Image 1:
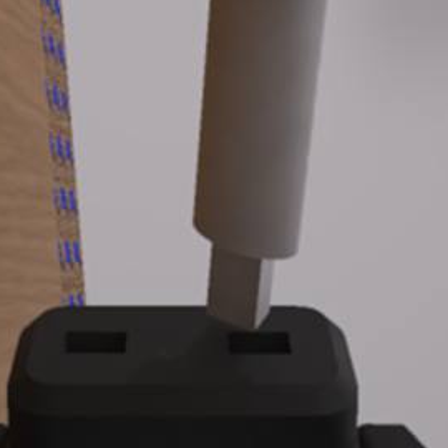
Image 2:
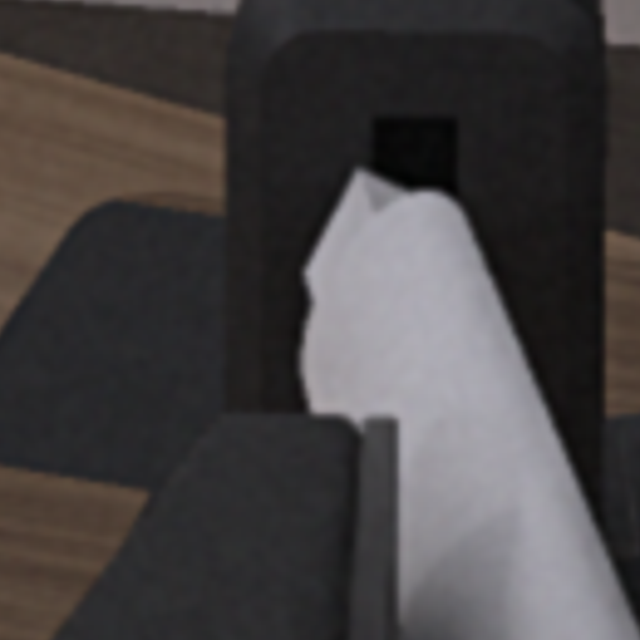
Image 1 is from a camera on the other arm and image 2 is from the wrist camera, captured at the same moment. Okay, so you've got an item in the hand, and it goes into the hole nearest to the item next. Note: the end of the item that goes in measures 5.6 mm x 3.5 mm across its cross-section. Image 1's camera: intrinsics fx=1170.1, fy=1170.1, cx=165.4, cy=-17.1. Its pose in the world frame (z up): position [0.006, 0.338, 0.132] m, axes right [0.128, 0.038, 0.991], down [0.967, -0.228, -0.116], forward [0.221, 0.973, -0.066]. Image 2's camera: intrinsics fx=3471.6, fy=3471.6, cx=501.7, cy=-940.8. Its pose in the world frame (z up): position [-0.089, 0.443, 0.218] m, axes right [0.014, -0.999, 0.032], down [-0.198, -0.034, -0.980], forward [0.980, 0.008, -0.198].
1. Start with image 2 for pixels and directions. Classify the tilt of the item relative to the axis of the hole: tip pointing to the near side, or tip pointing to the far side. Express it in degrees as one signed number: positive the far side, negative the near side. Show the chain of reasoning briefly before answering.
Tip at (362, 234)
30 mm back along its center line: (447, 489)
If it were straight, that would be at (325, 539)
The difference has a component of 56.5 px to the near side
At about 23.69 px/mm, that's 56.5 / 23.69 = 2.4 mm
Its tail end leans asin(2.4 / 30) = 5° that way, so its tip points to the far side
Final answer: 5
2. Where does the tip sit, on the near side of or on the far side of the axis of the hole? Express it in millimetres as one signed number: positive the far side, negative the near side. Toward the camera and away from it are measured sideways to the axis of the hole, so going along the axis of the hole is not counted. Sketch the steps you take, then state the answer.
Image 2: tip at (362, 234), hole at (414, 177)
Image 1: tip at (237, 314), hole at (259, 342)
Let g be the gap along the axis, d the offset away from image 2's camera, and s the offset to the right in image 2
s ≈ -2.2 mm
In image 2 it looks 2.9 mm out along the axis: 0.38 g + 0.93 d + 0.01 s = 2.9
In image 1 it looks 2.7 mm out along the axis: 0.86 g + 0.01 d - 0.5 s = 2.7
Solving: g = 1.8 mm, d = 2.4 mm
Final answer: 2.4
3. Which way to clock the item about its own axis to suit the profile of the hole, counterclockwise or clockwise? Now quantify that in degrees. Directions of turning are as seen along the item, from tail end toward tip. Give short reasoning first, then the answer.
Across its tip, its midline runs from (336, 285) to (389, 182)
Matched to the hole, that would run from (362, 290) to (363, 177)
So it's rolled about 28° clockwise
Final answer: counterclockwise, 28 degrees
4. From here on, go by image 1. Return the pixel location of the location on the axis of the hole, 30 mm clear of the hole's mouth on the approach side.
(262, 61)
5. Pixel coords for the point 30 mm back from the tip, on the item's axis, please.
(262, 54)
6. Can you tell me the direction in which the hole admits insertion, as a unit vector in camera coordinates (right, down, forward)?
[0.01, 0.97, 0.23]
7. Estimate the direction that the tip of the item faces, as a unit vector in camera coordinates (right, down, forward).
[-0.06, 0.92, 0.38]
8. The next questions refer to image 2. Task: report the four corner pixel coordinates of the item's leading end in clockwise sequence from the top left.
(357, 167), (420, 197), (368, 300), (304, 270)
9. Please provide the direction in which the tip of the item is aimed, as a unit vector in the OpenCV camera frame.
[-0.15, -0.01, 0.99]
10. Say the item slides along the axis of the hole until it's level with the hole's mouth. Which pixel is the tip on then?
(364, 218)
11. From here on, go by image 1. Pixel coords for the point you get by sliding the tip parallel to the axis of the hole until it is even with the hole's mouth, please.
(237, 330)
